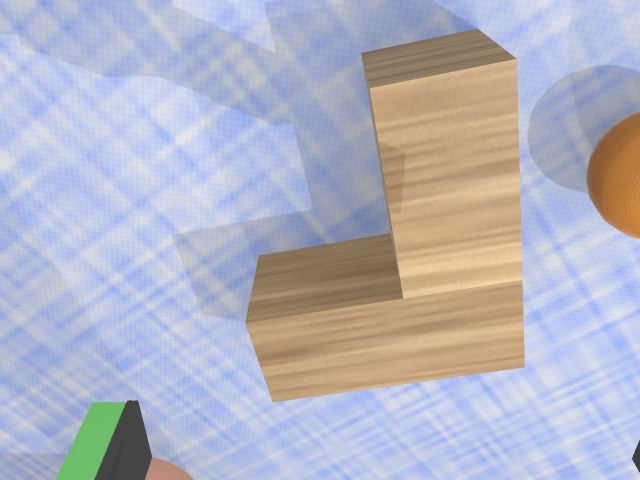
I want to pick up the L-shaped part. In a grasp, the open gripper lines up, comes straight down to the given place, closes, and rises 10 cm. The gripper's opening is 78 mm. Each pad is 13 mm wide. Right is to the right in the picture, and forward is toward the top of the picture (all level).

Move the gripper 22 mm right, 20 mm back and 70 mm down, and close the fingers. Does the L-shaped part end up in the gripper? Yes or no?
No

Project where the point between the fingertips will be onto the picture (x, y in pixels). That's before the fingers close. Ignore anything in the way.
(440, 282)

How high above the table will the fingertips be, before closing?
18 mm
